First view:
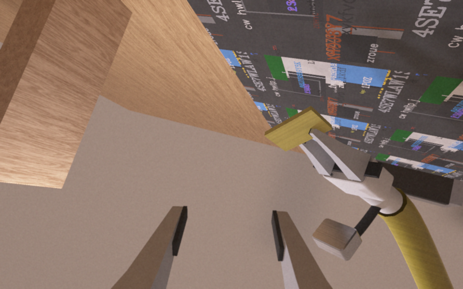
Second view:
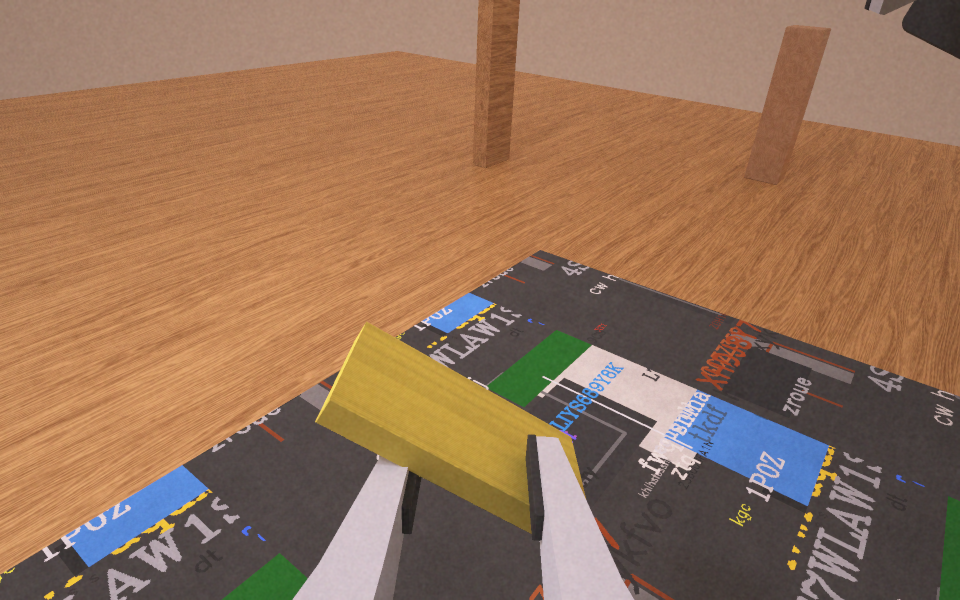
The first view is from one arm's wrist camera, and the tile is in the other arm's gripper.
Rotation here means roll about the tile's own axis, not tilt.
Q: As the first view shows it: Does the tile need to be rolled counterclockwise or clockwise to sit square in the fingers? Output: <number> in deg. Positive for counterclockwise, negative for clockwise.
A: -30
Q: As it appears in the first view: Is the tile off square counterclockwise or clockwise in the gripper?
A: counterclockwise
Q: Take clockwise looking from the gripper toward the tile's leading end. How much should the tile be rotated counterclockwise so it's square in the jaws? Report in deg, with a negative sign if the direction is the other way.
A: 30
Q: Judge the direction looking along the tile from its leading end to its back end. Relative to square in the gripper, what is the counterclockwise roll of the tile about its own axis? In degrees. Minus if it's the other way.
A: 30
